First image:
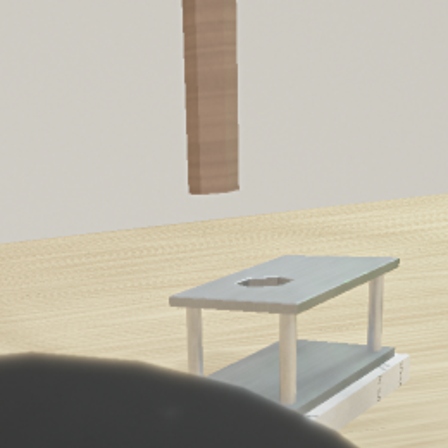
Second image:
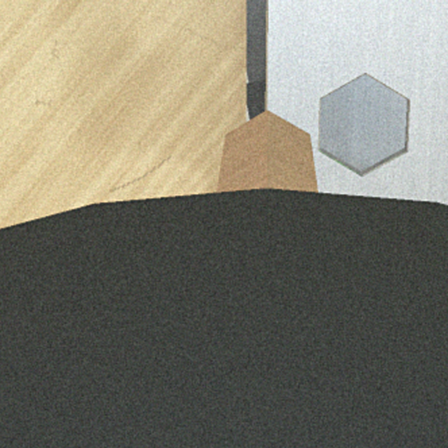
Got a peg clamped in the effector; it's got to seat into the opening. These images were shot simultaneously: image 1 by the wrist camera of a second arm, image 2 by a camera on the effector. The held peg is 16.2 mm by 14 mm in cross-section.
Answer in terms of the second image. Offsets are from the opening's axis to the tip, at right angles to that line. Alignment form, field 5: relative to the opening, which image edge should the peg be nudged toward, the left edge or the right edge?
Right edge
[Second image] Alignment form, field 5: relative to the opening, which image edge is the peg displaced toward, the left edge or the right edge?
Left edge
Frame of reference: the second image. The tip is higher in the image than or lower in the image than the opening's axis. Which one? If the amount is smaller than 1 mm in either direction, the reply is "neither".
neither
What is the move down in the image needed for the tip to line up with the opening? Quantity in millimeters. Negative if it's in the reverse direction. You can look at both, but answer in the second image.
0
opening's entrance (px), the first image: [264, 281]
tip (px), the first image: [213, 192]
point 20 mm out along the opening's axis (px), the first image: [264, 218]
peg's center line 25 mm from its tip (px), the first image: [211, 109]
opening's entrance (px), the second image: [363, 125]
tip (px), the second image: [267, 158]
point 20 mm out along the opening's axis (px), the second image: [371, 147]
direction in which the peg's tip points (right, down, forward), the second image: [-0.02, -0.35, 0.94]
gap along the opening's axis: 28 mm
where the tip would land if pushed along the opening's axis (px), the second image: [268, 125]
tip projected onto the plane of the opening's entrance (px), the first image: [215, 279]
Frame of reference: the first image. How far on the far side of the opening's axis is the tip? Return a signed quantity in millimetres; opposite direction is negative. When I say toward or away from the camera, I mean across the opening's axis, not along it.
8
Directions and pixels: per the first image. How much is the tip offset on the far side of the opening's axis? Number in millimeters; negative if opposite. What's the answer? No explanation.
8
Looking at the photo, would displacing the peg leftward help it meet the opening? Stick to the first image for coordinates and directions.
No
